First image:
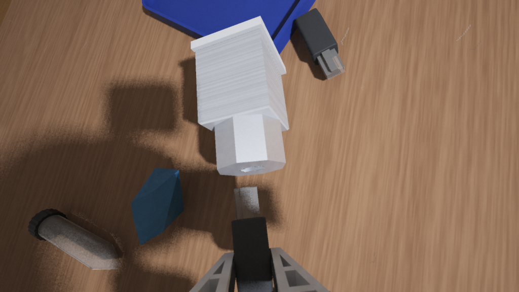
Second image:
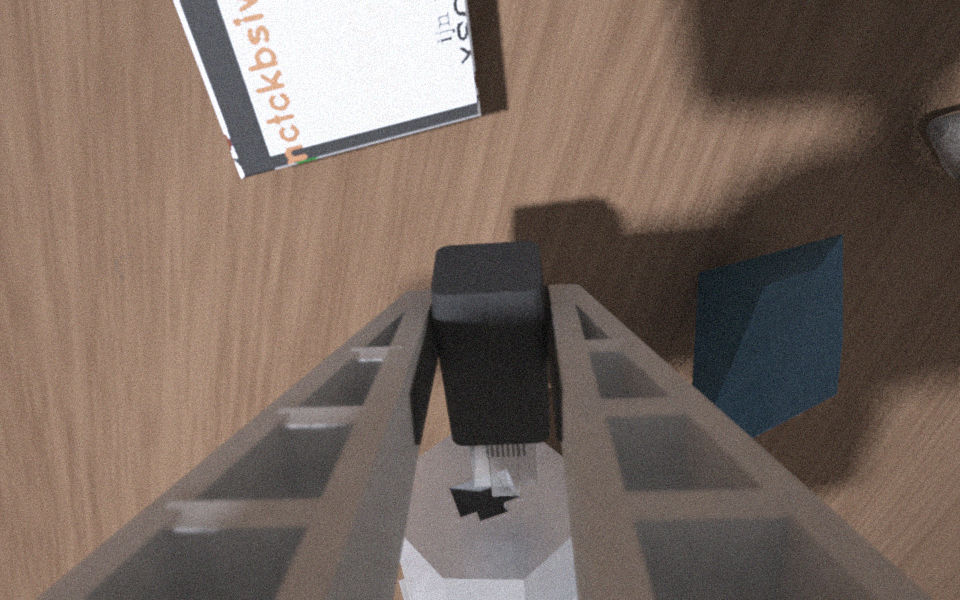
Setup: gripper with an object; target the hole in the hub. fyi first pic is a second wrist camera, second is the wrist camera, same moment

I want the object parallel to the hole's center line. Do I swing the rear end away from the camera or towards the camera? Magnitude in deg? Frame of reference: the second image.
Towards, 1°
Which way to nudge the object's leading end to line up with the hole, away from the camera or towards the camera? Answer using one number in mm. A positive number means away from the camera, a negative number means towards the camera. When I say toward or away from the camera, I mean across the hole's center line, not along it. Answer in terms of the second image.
3.3
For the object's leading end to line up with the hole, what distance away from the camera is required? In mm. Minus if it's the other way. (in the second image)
3.3
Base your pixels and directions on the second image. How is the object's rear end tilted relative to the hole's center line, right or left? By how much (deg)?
0°
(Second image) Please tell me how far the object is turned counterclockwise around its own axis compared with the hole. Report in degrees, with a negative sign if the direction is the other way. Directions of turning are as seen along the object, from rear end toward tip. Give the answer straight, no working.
-20
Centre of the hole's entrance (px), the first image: (253, 169)
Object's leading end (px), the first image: (245, 188)
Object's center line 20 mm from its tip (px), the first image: (249, 229)
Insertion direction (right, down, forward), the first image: [-0.11, -0.95, 0.29]
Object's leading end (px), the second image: (506, 472)
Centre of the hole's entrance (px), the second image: (484, 492)
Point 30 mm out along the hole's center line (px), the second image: (472, 387)
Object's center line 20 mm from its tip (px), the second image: (498, 396)
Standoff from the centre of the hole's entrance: 10.1 mm
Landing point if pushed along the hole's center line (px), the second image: (508, 504)
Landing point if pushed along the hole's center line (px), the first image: (243, 169)
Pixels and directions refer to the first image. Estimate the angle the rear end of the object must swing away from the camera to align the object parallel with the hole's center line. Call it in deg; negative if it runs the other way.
-1
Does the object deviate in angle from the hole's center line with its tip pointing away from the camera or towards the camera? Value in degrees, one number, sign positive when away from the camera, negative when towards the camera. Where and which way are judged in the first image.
-1
